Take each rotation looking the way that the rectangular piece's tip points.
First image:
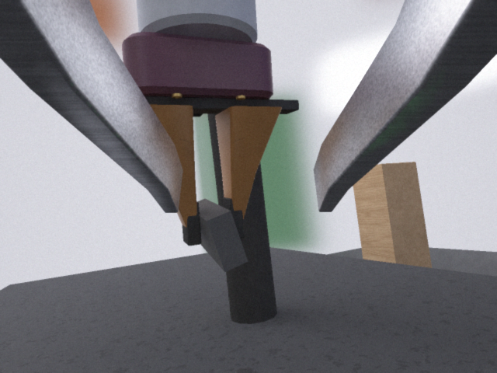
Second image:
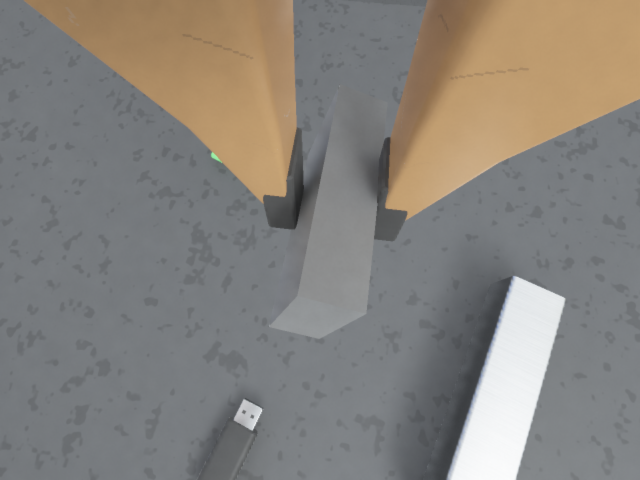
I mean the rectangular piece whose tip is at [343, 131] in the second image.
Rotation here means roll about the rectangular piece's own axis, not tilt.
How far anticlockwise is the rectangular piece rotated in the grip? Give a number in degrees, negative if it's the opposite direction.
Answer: -16
